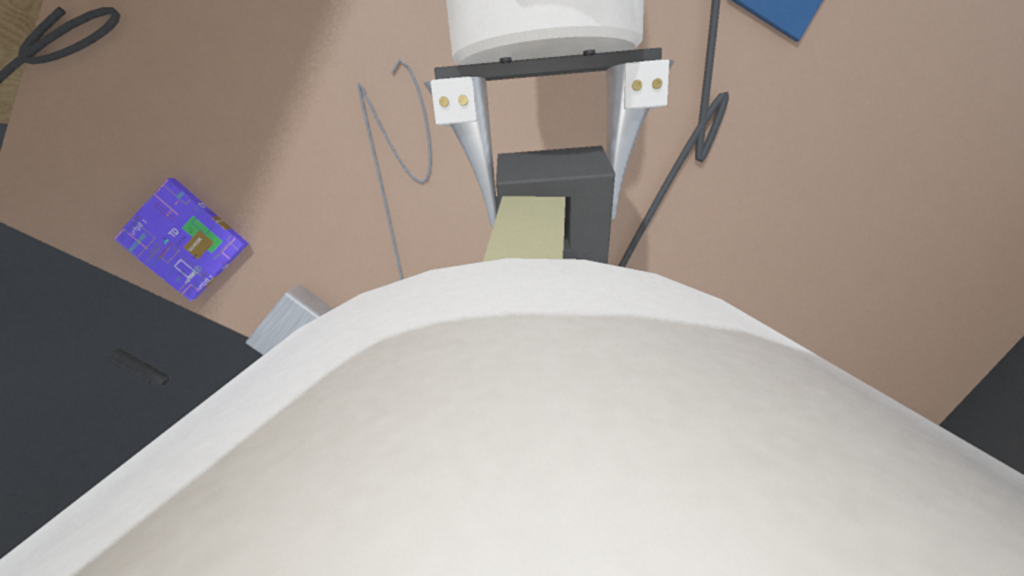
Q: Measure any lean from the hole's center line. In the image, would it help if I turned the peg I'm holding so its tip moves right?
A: No

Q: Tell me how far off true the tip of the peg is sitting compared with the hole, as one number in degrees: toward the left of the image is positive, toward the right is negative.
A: -7°

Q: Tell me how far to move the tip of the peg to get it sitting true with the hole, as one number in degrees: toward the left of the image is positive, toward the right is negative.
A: 7°

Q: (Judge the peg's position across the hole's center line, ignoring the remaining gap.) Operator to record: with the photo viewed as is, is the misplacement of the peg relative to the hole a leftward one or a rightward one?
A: Leftward

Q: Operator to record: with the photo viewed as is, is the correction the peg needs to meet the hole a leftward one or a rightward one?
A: Rightward

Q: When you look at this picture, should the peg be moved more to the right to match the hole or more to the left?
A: right

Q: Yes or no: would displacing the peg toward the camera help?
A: No

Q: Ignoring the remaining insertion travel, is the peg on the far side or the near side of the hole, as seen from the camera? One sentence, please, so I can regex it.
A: It is on the near side.

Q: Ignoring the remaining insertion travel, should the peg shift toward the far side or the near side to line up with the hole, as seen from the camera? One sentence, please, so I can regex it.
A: It should shift toward the far side.
